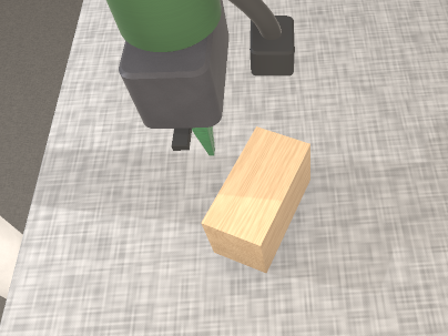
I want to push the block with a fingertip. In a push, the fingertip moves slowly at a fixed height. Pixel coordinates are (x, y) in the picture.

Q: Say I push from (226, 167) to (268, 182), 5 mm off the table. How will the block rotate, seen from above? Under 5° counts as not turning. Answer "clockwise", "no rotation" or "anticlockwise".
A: clockwise
